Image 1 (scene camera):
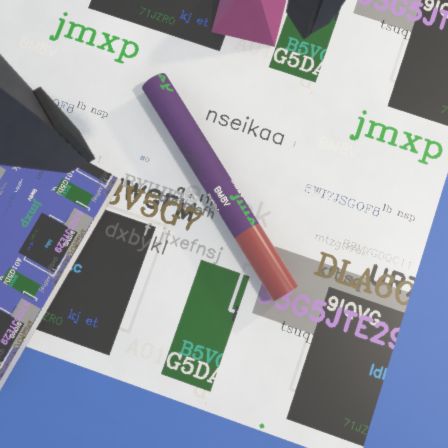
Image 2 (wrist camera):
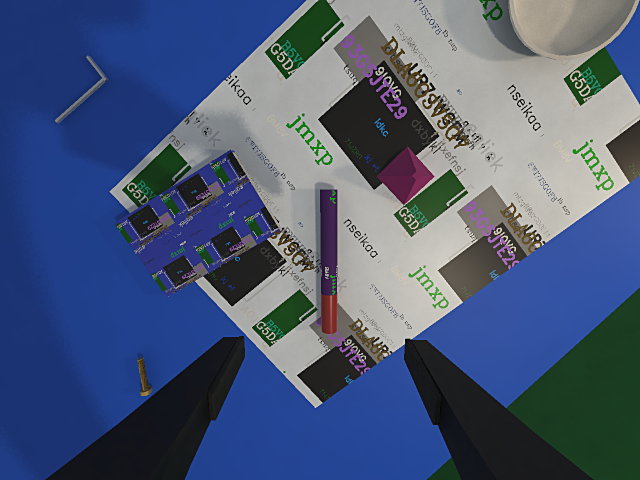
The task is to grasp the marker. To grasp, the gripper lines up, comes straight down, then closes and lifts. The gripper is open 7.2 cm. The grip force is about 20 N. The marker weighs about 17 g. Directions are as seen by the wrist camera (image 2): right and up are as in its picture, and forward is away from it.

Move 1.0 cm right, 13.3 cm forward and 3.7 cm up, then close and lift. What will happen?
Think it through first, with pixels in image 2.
Open fingertips: (293, 252) and (372, 252)
Their height above the table: 2.4 cm
Way in: clear.
Between the pads: nothing. They close 0.8 cm short of it.
Answer: The fingers miss it, and close on air.

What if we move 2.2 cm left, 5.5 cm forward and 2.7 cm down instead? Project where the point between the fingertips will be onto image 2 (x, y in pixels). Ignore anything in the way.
(288, 358)

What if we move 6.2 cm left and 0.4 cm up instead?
(187, 337)

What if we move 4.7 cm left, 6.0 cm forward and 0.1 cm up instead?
(250, 312)

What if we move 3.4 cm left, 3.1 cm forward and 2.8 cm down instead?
(263, 377)

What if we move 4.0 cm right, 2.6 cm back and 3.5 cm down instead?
(436, 470)

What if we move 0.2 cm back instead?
(324, 349)

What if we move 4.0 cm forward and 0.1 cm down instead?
(323, 323)

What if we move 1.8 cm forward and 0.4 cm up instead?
(323, 327)
